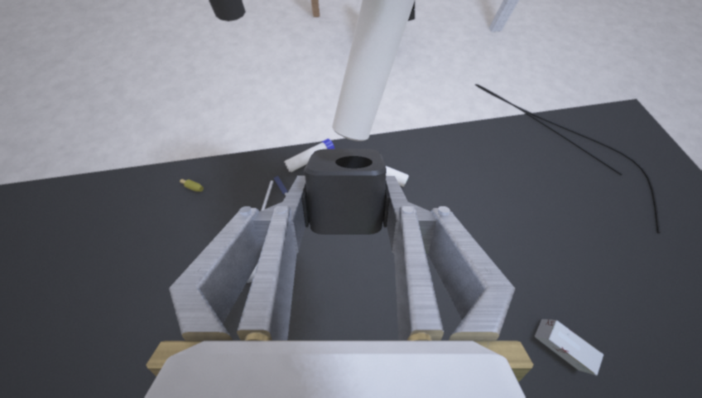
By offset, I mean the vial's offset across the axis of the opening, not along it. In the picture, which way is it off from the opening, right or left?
left
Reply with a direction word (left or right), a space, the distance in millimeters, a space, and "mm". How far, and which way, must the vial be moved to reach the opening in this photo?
right 1.9 mm
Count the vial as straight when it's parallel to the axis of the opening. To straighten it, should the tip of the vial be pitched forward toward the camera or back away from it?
The tip should be pitched forward toward the camera.
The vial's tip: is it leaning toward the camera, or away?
away
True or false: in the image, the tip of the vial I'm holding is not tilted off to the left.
False
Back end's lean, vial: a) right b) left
a
